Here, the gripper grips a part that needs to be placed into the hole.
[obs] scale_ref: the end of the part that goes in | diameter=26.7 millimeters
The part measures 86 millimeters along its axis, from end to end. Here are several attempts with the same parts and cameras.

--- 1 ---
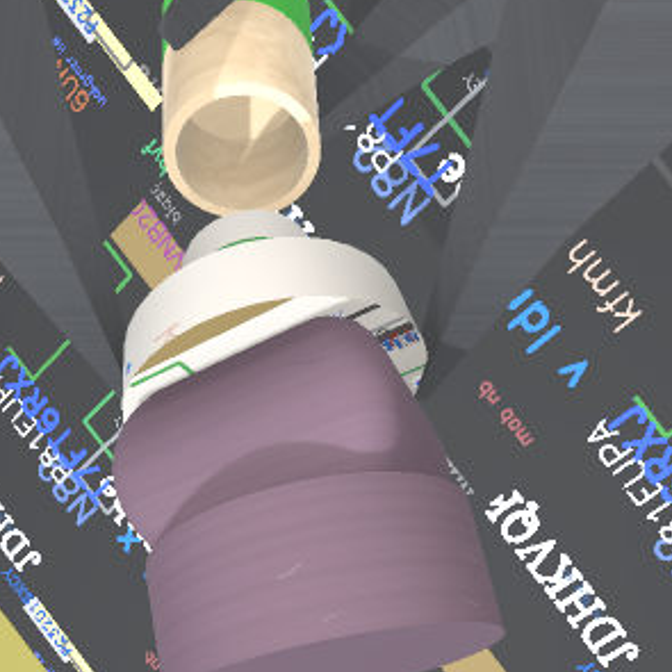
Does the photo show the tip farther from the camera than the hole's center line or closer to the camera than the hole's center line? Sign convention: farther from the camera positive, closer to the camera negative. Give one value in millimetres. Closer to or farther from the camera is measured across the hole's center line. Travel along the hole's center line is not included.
+3
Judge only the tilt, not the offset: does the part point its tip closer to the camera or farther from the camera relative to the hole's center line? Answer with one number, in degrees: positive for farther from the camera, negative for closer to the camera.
0
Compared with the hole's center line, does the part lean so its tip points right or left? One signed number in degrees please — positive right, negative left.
-8
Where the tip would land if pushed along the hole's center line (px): (242, 170)
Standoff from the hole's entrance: 22 mm

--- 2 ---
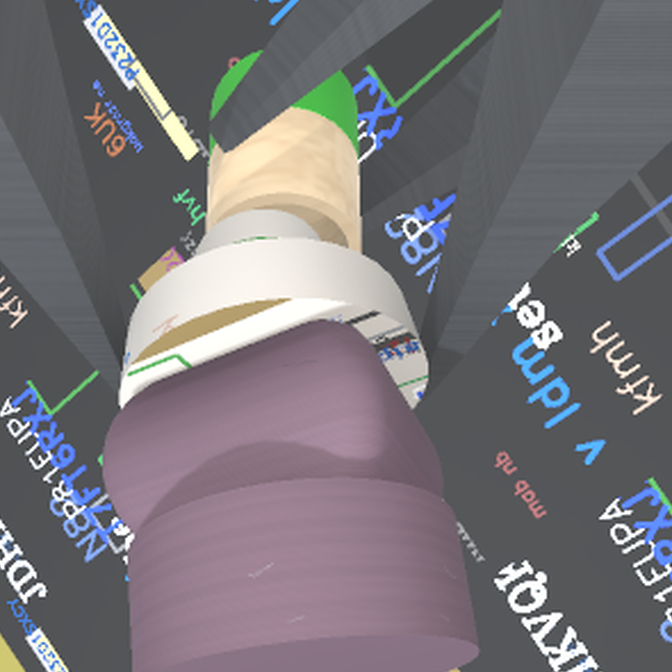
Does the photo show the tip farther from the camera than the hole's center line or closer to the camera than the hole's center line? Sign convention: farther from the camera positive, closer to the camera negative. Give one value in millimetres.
-3
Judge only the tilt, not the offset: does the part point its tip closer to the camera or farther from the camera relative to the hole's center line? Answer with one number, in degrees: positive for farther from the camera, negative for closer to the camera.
0
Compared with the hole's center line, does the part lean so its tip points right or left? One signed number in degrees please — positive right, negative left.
-6
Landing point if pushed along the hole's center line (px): (258, 245)
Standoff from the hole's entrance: 3 mm
